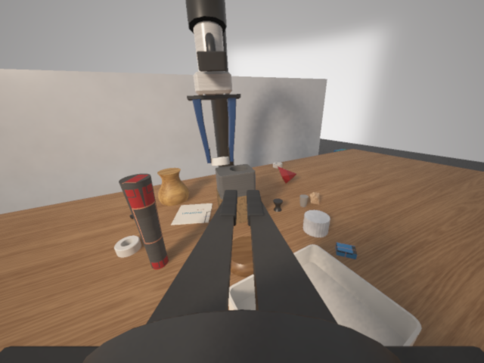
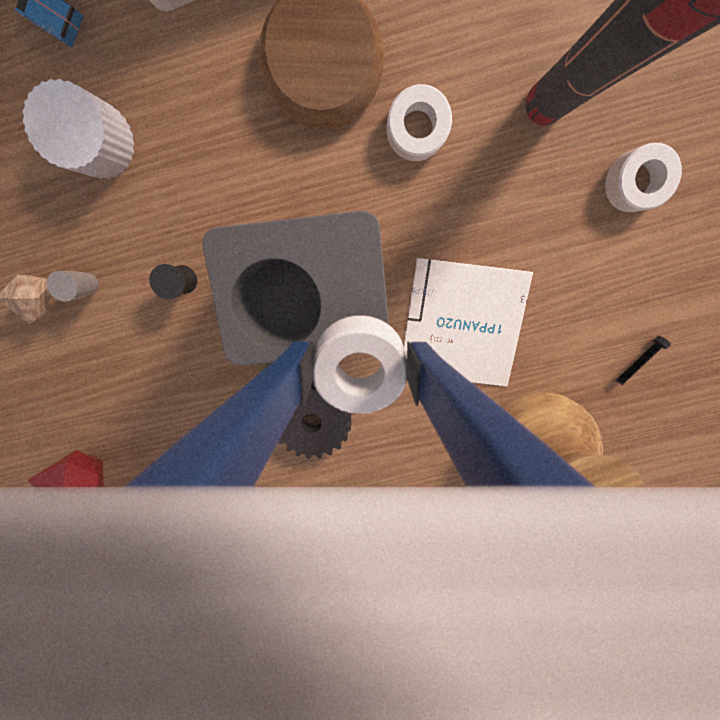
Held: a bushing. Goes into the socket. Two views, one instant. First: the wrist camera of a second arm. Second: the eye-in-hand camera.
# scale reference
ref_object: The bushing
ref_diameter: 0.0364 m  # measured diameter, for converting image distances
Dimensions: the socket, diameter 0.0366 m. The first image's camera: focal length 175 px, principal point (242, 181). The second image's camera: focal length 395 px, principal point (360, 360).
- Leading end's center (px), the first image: (220, 164)
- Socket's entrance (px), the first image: (238, 168)
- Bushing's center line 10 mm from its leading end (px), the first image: (220, 159)
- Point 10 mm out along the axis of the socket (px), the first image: (238, 163)
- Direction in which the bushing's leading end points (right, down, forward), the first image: [0.08, 0.98, 0.18]
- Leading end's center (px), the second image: (360, 357)
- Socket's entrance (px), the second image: (276, 304)
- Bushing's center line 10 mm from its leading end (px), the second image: (359, 369)
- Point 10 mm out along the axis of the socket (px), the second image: (270, 307)
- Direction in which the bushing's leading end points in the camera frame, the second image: [0.00, -0.45, 0.89]
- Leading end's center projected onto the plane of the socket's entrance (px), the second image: (360, 354)
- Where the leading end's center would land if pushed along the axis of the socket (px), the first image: (220, 166)

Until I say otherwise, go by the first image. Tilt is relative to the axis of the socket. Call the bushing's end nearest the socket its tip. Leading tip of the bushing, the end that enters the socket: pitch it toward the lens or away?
Away

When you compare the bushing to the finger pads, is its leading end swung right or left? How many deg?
Unclear from this view: somewhere between 16.0° left and 18.0° right. I'd look again from closer, or from another side.

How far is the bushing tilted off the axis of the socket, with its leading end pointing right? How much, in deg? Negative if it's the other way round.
1.0

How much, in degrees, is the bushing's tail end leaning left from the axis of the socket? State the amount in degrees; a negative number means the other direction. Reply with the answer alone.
1.0

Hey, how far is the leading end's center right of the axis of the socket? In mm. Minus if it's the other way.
-35.7

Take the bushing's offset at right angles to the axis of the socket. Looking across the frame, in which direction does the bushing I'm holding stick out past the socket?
To the left.

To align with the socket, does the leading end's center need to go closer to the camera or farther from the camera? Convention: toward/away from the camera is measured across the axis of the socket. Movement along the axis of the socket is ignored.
Closer

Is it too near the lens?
No

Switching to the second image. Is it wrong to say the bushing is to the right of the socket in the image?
No
